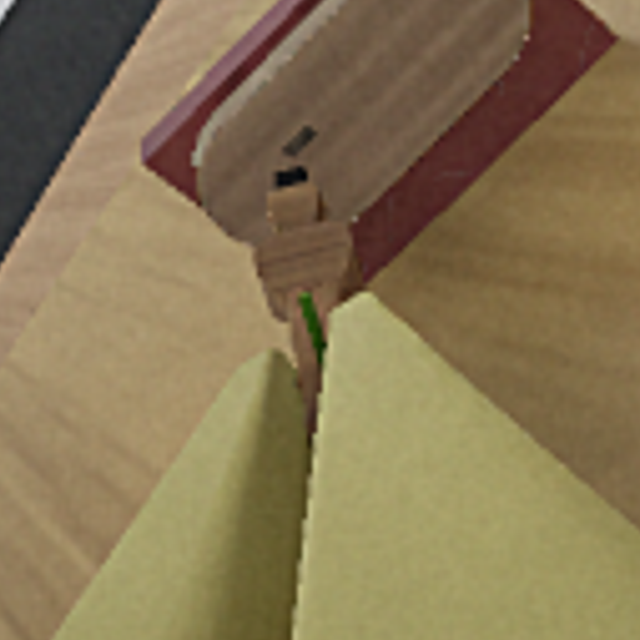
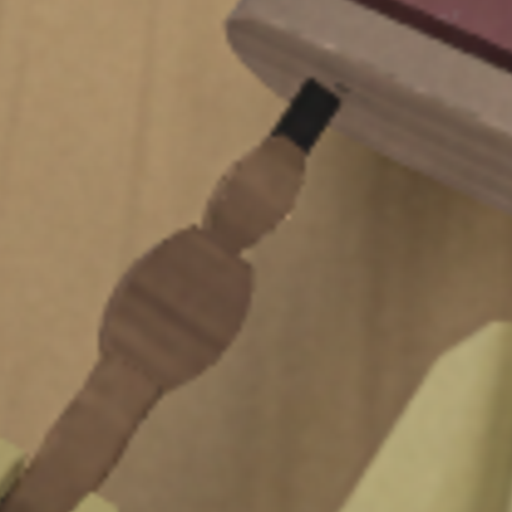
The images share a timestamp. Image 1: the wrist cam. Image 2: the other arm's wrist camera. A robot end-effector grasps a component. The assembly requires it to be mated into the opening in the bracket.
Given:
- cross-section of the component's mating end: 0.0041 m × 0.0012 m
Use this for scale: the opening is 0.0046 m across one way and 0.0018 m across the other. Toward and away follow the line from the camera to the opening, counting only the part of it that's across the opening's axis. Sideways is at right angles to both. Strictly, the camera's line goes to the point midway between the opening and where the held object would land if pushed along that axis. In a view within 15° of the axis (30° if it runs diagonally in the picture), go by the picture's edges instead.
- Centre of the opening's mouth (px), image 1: (299, 142)
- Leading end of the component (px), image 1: (289, 173)
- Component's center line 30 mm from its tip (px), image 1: (314, 298)
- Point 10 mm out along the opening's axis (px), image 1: (309, 182)
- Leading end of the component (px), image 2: (325, 90)
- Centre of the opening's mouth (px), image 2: (356, 95)
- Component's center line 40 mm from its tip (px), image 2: (67, 470)
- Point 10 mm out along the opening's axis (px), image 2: (297, 185)
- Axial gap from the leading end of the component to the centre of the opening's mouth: 0 mm
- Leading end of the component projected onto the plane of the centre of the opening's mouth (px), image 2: (326, 88)
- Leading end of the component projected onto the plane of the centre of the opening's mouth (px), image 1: (289, 172)

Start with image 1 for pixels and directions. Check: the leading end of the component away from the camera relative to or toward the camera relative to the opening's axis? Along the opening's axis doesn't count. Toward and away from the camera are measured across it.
Away

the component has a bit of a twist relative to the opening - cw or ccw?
cw

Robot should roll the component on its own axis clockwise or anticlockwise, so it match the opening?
anticlockwise

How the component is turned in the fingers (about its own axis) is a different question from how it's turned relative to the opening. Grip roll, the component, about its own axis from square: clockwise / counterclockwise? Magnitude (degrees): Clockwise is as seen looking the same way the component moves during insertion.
Hard to tell from this view: probably between 54.0° clockwise and 12.0° clockwise. I'd look again from closer, or from another side.

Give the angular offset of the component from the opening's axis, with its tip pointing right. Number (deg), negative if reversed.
1.0
